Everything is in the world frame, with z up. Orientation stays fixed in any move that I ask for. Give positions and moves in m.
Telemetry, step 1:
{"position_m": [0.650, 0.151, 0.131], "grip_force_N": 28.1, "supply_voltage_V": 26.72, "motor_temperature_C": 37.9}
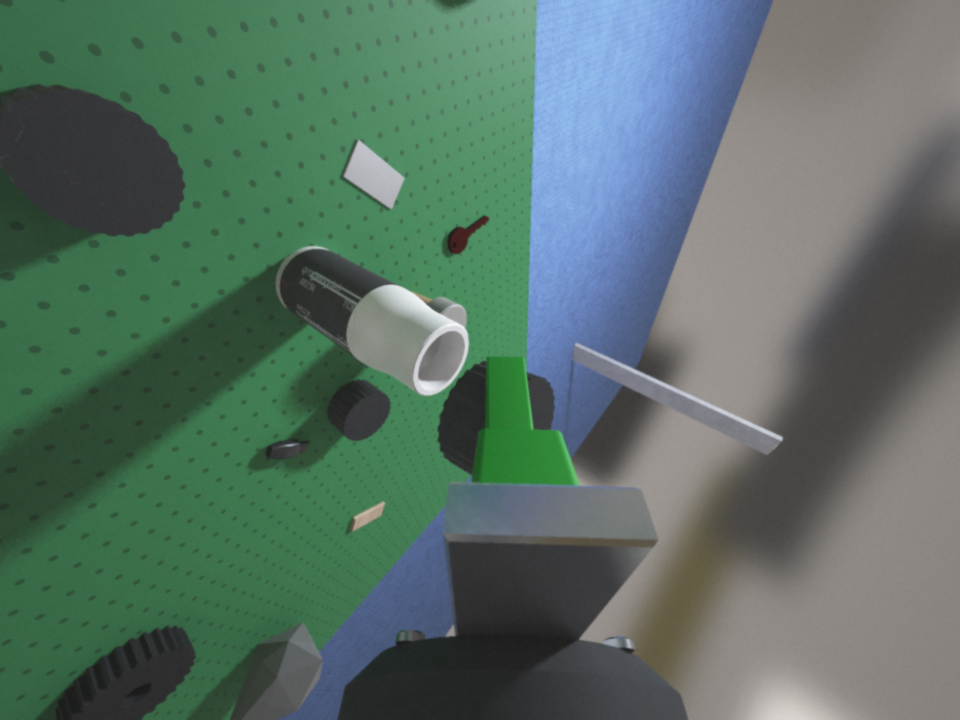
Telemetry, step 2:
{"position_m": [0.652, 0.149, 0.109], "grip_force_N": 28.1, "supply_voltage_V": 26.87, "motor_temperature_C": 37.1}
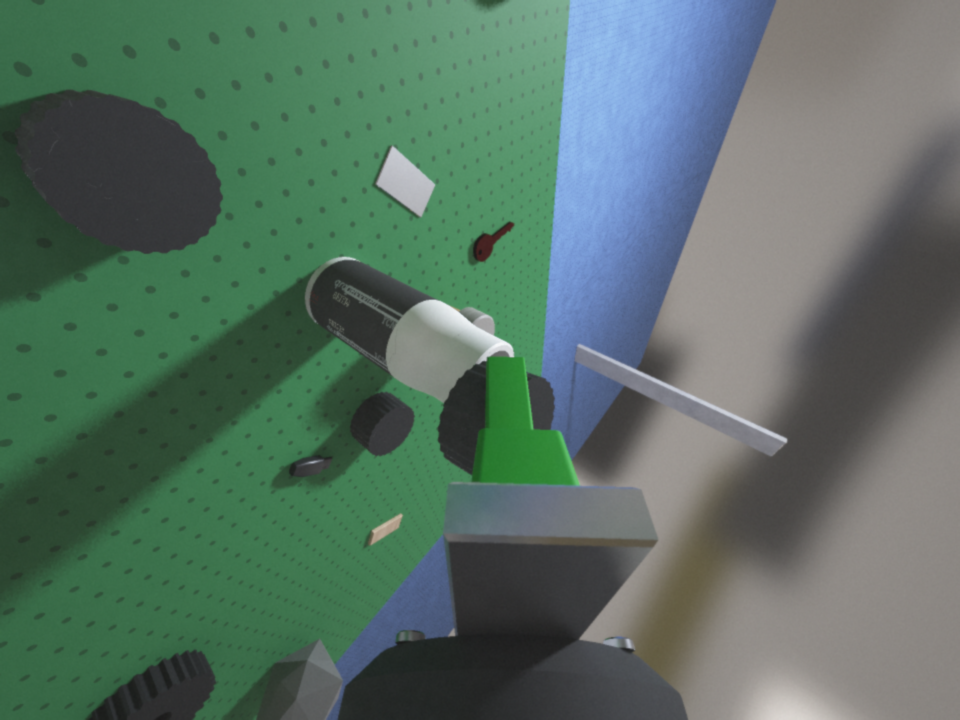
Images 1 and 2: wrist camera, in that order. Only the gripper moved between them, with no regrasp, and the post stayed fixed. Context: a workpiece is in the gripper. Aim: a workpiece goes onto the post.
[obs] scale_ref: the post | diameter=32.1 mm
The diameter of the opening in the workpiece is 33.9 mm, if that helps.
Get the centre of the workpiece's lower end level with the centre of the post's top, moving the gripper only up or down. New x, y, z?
[0.652, 0.149, 0.103]
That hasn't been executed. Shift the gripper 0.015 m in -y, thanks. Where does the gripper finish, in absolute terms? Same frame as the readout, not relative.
[0.652, 0.134, 0.109]
